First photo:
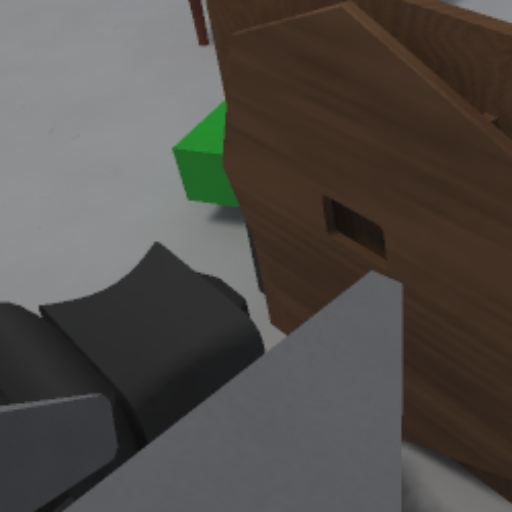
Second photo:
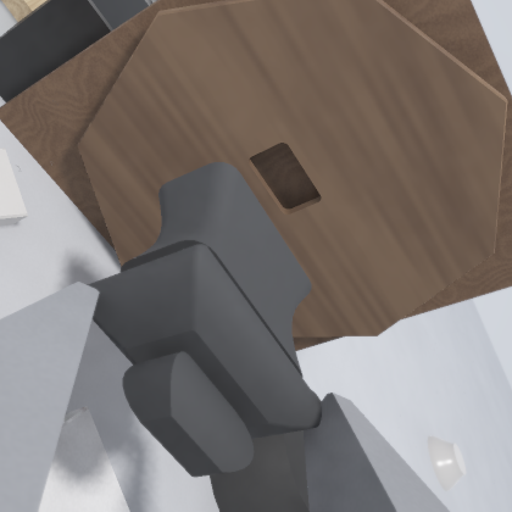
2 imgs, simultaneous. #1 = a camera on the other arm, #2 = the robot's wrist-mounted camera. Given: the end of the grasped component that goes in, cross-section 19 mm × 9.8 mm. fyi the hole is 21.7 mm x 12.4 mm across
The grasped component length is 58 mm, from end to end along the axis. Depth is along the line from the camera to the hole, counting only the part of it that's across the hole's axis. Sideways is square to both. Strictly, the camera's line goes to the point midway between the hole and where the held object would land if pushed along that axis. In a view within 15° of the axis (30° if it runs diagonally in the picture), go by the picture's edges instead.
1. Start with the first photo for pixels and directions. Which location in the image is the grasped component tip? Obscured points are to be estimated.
(234, 297)
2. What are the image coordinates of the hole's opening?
(354, 231)
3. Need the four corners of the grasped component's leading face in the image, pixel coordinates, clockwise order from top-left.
(218, 277), (245, 299), (250, 317), (223, 295)
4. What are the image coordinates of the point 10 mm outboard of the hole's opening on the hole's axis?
(320, 252)
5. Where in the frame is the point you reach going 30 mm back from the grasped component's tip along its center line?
(106, 378)
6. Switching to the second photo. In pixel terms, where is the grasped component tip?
(240, 227)
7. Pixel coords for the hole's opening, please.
(285, 180)
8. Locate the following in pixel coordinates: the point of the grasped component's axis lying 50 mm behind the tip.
(193, 405)
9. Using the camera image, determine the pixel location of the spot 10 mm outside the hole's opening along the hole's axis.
(282, 200)
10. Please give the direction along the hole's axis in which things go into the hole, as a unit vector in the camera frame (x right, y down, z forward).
[0.17, -0.57, 0.81]
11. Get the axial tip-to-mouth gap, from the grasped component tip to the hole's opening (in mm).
28 mm
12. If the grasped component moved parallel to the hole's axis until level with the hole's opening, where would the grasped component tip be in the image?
(253, 165)
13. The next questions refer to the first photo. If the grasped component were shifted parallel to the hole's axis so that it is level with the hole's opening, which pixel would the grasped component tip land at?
(334, 236)
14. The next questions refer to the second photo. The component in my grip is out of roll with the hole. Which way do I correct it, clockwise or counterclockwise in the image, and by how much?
Counterclockwise, by 2°.
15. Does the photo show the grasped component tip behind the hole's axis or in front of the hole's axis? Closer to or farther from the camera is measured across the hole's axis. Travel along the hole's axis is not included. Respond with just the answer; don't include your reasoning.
in front
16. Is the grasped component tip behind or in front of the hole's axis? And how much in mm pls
in front, 3 mm
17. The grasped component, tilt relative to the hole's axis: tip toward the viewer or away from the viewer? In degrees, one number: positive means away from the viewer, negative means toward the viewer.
-1
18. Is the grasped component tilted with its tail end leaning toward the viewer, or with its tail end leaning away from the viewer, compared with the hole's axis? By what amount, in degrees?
away, 1°
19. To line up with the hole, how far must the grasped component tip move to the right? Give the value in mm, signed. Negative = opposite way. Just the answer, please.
9
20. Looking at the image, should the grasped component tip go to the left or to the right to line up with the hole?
right
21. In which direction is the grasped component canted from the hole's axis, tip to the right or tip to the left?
right
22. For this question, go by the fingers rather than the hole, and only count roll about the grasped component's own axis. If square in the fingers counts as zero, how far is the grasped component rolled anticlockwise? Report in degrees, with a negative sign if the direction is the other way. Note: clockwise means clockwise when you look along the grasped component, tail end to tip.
-31
